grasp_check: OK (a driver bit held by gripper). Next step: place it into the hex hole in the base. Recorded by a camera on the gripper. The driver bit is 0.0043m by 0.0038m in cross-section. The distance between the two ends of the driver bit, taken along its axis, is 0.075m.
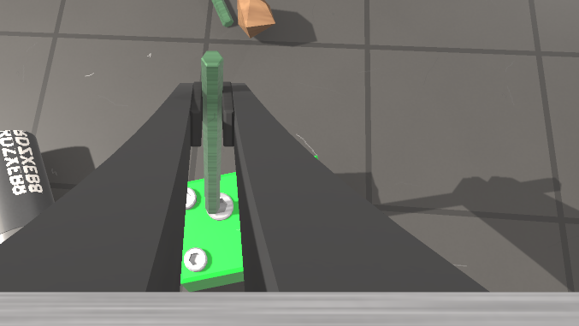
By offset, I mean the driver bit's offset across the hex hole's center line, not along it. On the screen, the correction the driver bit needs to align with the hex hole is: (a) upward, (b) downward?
(a) upward

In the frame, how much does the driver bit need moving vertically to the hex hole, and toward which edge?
1.0 mm, toward the top edge

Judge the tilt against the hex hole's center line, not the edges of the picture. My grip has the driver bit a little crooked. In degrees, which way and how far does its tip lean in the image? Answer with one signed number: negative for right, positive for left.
5°

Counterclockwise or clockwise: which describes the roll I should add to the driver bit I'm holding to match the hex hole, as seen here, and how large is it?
Counterclockwise, 10°.

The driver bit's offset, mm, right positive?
-2.0 mm

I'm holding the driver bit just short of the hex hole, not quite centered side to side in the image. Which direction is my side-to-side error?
Leftward.

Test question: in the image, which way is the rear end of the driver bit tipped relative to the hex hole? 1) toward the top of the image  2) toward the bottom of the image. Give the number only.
1

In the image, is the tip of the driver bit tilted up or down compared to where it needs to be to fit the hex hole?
down

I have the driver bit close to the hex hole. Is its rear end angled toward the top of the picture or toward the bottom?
Top
